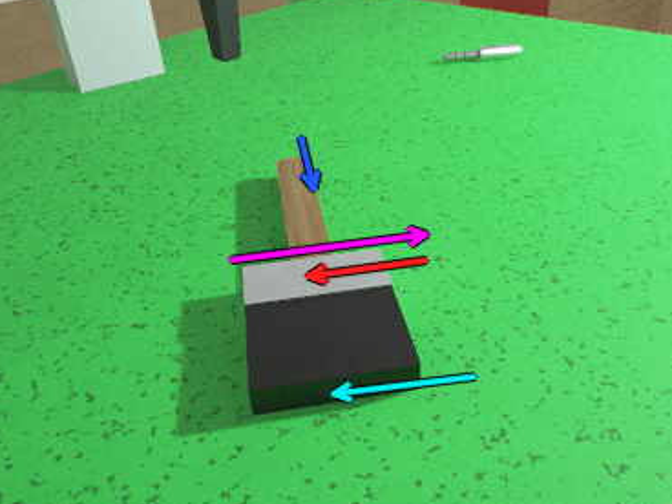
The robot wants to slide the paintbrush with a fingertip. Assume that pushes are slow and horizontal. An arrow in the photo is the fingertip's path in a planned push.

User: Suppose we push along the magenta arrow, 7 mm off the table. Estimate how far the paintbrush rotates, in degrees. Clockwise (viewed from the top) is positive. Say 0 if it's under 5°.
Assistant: 46
